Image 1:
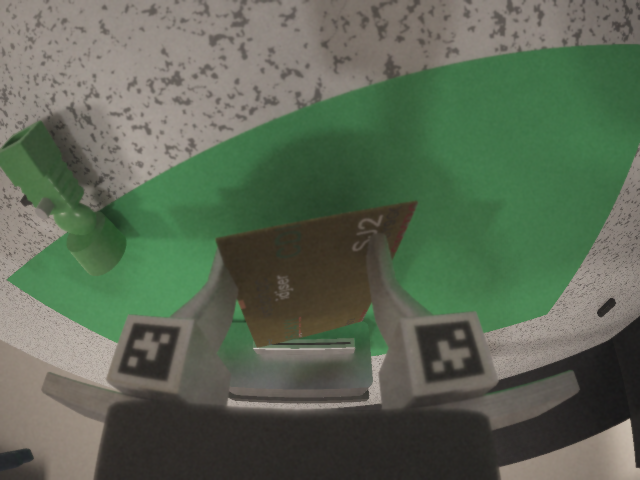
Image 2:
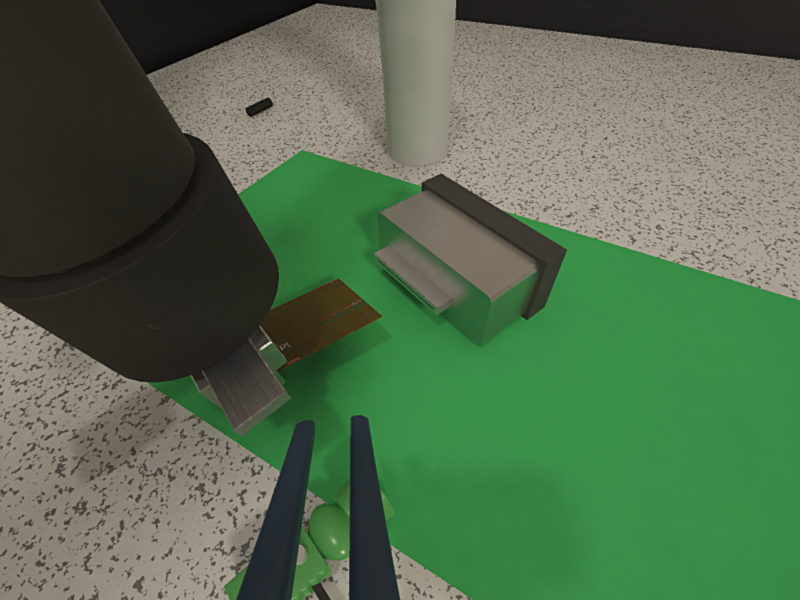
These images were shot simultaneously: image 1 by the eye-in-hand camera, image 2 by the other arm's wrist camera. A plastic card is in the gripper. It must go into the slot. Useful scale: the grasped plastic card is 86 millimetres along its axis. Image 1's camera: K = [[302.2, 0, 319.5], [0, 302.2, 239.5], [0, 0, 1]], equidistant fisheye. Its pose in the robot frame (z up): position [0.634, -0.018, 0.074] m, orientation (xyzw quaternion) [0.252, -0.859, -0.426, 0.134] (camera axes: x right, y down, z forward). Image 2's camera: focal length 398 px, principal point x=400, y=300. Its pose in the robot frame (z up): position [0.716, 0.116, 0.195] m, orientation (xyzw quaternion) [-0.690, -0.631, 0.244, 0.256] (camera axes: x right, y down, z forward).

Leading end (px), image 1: x=310, y=334
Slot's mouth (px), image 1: x=303, y=344
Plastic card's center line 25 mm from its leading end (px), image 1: x=313, y=315
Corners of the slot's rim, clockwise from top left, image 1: x=259, y=342, x=349, y=341, x=349, y=344, x=259, y=344
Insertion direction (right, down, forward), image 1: [0.01, 0.60, 0.80]
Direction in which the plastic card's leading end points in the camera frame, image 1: [-0.07, 0.60, 0.80]
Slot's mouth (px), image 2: x=403, y=282
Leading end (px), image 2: x=358, y=295
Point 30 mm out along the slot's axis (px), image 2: x=363, y=306
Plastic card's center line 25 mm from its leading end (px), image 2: x=319, y=314
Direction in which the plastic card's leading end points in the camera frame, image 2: [0.83, -0.43, 0.37]
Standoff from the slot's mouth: 28.9 mm
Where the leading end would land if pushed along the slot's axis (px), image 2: x=397, y=273
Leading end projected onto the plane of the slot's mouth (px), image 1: x=312, y=350
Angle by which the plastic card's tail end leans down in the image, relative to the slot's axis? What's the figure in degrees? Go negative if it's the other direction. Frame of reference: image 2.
-3.7
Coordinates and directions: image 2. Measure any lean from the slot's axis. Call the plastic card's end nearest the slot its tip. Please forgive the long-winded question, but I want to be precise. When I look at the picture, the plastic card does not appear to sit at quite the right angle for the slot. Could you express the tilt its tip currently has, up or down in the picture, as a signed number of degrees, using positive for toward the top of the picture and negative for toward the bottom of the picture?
-3.7°
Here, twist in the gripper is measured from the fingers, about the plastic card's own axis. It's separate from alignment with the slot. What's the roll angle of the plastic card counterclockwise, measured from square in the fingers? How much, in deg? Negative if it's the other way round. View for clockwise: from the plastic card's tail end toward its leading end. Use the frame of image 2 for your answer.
16.0
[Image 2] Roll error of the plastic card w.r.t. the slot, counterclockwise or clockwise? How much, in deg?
16.0° counterclockwise
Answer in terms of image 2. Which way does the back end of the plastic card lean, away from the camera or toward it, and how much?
Away from the camera, 2.8 degrees.
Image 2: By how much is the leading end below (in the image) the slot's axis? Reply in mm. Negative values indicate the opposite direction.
-6.7
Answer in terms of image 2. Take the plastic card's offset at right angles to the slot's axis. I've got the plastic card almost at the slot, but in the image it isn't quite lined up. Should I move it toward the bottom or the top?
bottom
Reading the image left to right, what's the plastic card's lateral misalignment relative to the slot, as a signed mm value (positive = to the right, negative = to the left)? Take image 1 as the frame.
+4.6 mm
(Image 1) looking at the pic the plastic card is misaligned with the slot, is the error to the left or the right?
to the right
